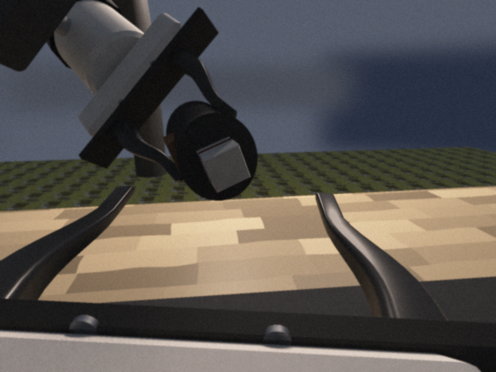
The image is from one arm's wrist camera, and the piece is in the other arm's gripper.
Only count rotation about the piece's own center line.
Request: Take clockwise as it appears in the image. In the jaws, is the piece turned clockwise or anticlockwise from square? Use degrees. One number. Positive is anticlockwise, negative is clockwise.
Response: -27

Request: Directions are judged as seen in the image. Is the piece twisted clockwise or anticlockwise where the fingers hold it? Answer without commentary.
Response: clockwise

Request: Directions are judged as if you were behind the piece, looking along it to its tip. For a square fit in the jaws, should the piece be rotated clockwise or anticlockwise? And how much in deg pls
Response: 27 degrees clockwise
